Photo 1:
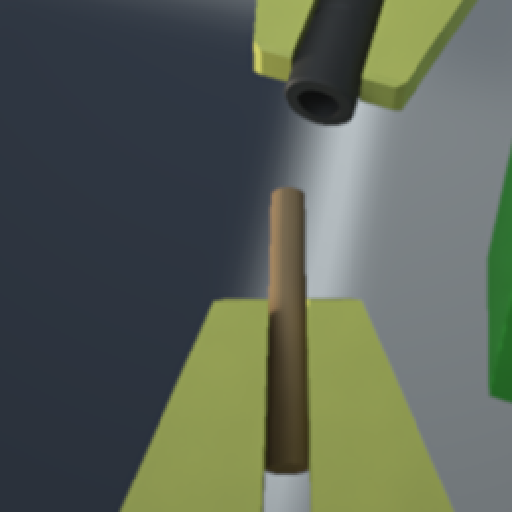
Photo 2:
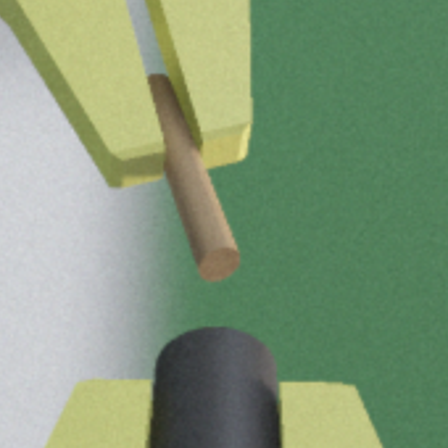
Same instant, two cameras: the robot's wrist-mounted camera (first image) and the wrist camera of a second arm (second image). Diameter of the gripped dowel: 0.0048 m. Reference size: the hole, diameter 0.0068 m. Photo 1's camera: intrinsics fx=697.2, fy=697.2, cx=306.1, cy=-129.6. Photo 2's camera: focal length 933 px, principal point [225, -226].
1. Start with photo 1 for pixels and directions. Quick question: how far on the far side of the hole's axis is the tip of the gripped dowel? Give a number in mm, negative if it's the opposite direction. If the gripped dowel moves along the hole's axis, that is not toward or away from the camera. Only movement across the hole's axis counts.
+2.8
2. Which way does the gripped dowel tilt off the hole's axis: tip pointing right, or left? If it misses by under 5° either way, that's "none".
left
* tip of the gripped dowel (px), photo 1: [288, 195]
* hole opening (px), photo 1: [318, 104]
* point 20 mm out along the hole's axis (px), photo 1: [275, 229]
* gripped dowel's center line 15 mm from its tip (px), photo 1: [287, 313]
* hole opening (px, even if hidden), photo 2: [215, 366]
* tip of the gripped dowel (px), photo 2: [219, 264]
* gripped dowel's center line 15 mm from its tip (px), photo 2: [183, 165]
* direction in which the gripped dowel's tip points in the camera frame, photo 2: [0.31, 0.35, -0.88]
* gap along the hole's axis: 13.7 mm
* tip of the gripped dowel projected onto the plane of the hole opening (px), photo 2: [217, 386]
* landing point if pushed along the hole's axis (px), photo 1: [316, 114]
